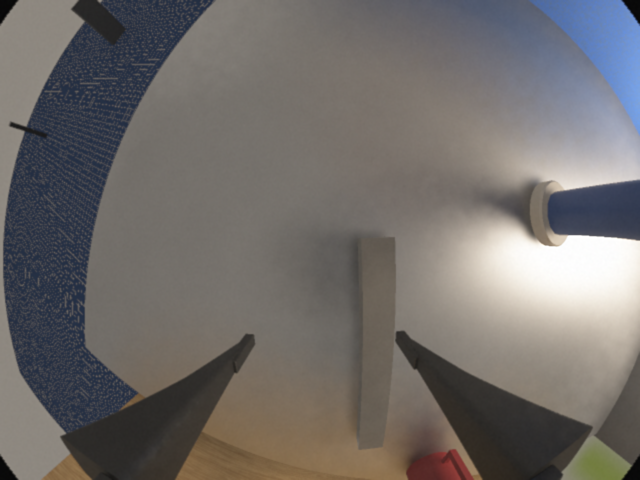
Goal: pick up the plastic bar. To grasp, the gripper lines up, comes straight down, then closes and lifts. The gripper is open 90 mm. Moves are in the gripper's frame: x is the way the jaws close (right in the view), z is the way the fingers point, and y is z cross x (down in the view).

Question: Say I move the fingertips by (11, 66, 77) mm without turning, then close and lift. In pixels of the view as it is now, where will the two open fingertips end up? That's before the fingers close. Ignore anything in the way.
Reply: (291, 365) and (379, 362)

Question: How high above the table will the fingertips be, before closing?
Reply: 12 mm

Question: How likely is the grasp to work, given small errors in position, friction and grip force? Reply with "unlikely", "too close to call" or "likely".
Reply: unlikely

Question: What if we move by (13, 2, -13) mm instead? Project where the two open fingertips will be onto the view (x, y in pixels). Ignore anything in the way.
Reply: (270, 352) and (419, 345)

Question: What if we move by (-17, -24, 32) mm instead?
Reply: (242, 291) and (362, 290)

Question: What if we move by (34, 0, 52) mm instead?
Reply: (311, 314) and (415, 308)

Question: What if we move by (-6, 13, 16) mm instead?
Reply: (254, 346) and (380, 345)

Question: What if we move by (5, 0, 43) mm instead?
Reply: (275, 317) and (386, 314)

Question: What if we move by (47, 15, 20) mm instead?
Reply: (327, 347) and (442, 336)

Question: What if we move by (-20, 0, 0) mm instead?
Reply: (226, 337) and (364, 339)

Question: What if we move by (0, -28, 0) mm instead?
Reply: (251, 298) and (397, 295)
